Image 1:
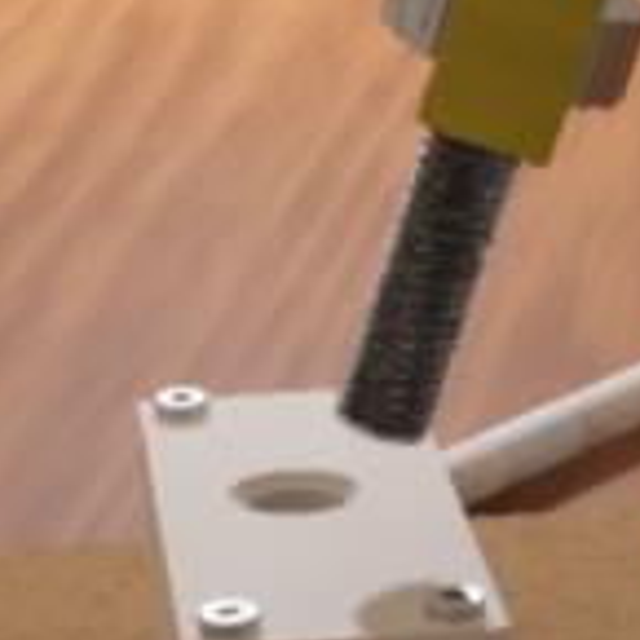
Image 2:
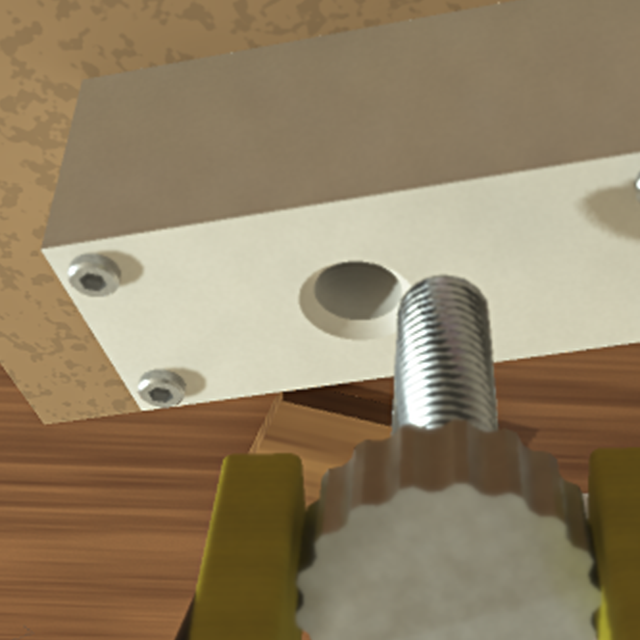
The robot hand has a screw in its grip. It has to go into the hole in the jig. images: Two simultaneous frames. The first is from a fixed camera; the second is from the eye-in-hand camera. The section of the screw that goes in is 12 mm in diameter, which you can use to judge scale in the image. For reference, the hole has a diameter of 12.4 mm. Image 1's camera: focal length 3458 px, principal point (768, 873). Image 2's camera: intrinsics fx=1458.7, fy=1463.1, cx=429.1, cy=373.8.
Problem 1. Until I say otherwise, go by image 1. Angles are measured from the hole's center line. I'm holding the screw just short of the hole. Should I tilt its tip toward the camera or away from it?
Toward the camera.
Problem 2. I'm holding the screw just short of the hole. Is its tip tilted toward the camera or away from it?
Away from the camera.
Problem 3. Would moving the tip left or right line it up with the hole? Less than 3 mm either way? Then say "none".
Left
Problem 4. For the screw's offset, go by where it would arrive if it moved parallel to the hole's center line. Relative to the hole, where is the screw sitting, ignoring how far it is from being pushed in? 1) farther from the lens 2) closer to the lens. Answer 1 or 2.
2
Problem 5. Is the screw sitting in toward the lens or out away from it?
in
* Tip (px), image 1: (379, 424)
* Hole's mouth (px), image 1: (294, 491)
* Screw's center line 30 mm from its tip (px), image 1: (457, 190)
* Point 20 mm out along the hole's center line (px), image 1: (286, 334)
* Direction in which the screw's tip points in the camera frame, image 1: [-0.35, 0.84, 0.42]
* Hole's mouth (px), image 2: (357, 301)
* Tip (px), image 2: (443, 314)
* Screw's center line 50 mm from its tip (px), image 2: (447, 563)
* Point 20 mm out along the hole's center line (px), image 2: (351, 416)
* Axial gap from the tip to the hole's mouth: 12.8 mm
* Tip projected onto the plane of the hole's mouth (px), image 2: (443, 241)
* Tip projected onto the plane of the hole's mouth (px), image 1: (383, 526)
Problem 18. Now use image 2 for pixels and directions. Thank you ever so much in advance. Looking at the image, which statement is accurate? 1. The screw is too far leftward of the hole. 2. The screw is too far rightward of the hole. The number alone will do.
2
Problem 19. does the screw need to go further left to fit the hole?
yes
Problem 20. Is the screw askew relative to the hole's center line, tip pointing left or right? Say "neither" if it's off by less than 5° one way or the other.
neither
